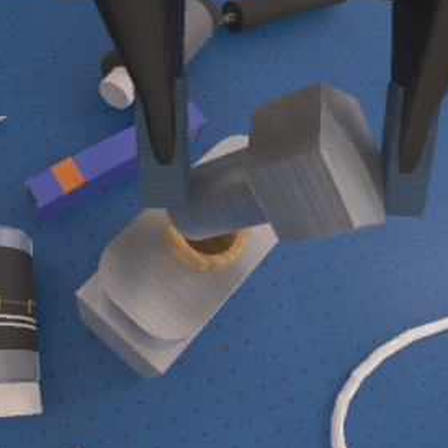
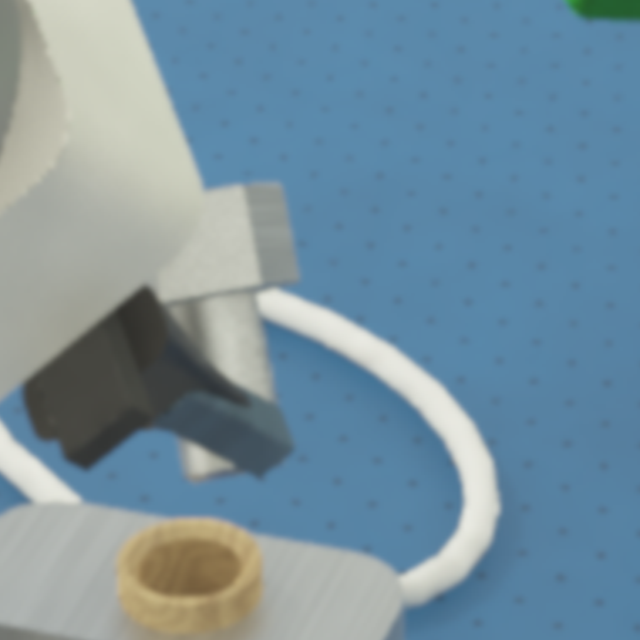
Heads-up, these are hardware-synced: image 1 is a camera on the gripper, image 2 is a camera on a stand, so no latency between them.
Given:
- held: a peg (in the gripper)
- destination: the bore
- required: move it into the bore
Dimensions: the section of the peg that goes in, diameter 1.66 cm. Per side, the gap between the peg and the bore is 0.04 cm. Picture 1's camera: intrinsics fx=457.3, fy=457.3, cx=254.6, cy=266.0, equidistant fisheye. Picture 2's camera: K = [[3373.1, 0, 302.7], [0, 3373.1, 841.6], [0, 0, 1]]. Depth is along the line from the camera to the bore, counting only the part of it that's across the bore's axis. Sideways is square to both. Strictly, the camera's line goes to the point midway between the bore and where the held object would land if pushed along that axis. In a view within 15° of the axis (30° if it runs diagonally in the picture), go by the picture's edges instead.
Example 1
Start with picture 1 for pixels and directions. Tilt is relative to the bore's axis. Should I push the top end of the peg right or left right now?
Left
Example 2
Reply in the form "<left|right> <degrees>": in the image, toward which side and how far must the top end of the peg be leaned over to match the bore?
left 32
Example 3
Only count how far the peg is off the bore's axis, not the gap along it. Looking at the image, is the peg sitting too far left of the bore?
Yes
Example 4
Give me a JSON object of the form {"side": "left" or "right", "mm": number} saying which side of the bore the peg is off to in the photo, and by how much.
{"side": "left", "mm": 7.6}
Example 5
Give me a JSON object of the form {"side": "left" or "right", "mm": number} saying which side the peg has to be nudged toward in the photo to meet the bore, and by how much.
{"side": "right", "mm": 7.6}
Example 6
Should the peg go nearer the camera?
No
